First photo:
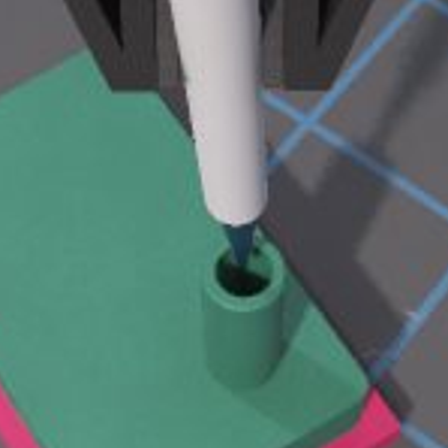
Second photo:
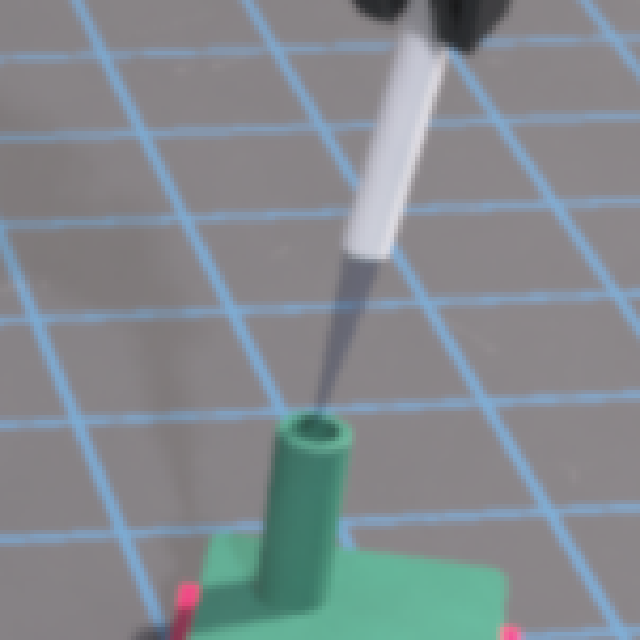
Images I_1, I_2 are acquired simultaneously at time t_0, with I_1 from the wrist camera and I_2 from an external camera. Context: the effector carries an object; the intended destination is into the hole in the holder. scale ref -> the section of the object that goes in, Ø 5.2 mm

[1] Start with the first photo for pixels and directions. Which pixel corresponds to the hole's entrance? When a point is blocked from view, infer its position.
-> [244, 270]
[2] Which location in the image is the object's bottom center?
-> [243, 264]
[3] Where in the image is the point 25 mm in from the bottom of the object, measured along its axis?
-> [236, 198]
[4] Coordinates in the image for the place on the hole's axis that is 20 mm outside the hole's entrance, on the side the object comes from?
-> [245, 193]
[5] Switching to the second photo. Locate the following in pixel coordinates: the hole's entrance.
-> [314, 429]
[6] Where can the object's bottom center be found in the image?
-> [316, 420]
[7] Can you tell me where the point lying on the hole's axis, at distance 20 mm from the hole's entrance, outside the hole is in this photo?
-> [332, 302]
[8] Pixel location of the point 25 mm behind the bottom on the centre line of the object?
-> [363, 255]
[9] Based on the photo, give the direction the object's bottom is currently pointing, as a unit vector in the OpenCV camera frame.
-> [-0.18, 0.82, 0.54]
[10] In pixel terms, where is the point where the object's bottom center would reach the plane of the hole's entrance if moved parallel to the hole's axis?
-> [314, 429]
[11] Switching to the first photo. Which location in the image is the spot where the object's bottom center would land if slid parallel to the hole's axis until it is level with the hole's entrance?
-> [243, 270]
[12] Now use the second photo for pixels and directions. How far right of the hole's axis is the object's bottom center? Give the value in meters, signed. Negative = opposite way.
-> 0.0000
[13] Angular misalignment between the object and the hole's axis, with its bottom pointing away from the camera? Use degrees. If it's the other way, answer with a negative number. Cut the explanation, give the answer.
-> -7
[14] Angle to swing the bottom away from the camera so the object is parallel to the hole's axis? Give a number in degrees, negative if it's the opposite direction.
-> 7
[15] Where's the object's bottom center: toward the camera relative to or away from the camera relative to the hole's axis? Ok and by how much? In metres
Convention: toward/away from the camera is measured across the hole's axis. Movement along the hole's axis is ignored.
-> Toward, 0.0001 m
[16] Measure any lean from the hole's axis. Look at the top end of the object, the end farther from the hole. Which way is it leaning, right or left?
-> Right
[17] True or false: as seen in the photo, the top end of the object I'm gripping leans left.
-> False
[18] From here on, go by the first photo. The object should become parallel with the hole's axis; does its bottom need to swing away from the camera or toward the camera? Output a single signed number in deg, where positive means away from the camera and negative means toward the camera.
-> -10
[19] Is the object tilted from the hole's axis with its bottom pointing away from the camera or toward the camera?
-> Away
